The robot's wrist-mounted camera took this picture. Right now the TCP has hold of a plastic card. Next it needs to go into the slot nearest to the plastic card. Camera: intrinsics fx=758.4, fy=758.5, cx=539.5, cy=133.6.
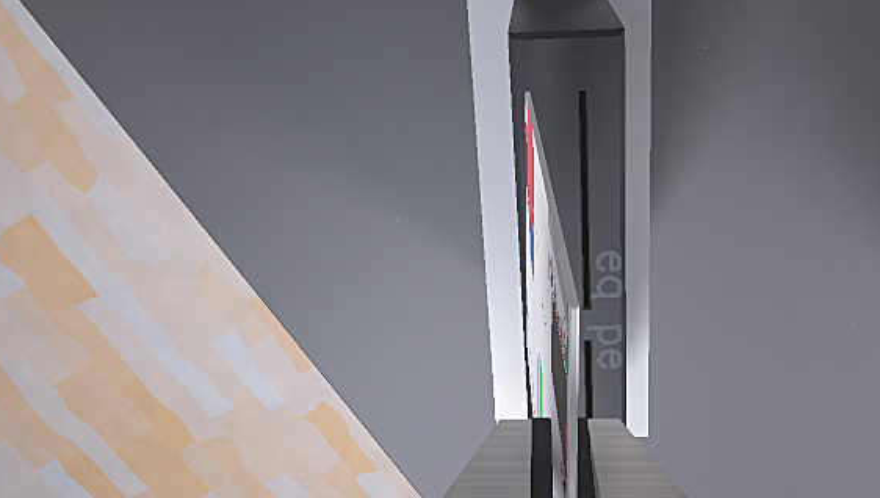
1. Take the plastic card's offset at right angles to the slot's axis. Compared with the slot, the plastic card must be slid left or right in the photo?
Right

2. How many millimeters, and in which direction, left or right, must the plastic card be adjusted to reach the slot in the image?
12.4 mm, right

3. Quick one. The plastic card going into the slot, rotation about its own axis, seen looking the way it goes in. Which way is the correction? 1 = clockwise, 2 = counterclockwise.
2

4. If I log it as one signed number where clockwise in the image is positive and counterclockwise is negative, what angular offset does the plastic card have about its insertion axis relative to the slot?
2°

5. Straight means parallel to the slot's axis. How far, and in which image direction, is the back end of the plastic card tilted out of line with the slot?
3° to the right

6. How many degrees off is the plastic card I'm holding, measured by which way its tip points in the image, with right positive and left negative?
-3°

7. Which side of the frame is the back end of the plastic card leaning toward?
Right

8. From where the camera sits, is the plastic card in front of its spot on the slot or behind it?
in front

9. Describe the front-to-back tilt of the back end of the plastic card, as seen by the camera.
Leaning toward the camera

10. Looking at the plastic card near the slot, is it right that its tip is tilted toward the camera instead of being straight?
No

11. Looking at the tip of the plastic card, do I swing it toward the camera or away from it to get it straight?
Toward
